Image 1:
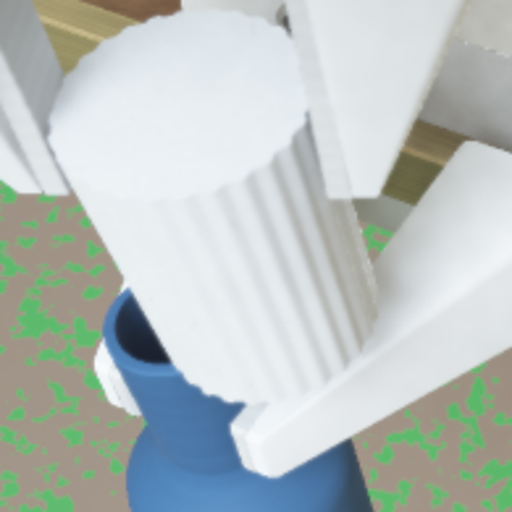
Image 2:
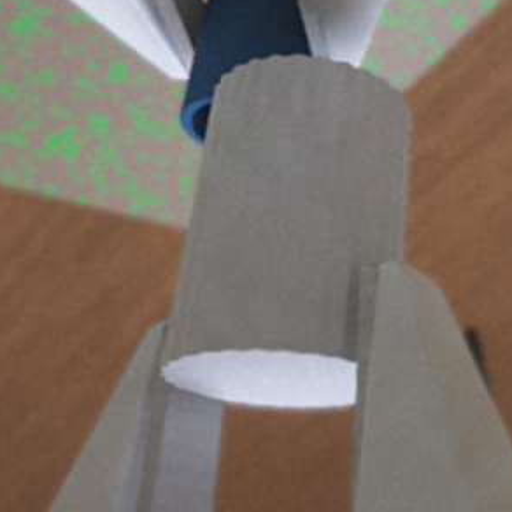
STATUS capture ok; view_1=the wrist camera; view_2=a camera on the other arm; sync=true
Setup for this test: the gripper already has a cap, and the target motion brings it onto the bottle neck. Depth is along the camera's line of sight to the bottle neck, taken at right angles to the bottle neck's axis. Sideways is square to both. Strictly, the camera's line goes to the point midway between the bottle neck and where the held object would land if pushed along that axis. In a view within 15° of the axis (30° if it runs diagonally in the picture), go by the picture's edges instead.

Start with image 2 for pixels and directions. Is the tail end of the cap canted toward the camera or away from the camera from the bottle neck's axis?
Away
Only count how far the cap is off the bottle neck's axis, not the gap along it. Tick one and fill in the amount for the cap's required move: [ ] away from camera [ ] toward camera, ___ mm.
Away from camera, 7 mm
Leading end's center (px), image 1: (272, 313)
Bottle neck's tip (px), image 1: (172, 317)
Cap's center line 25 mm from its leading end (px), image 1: (197, 136)
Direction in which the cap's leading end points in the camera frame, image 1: [0.04, 0.55, 0.83]
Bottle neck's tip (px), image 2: (243, 129)
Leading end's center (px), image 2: (314, 111)
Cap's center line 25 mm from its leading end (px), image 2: (286, 337)
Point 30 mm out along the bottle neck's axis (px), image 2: (194, 394)
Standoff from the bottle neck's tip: 1 mm
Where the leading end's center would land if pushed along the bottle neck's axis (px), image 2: (315, 106)
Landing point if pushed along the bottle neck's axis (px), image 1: (274, 317)
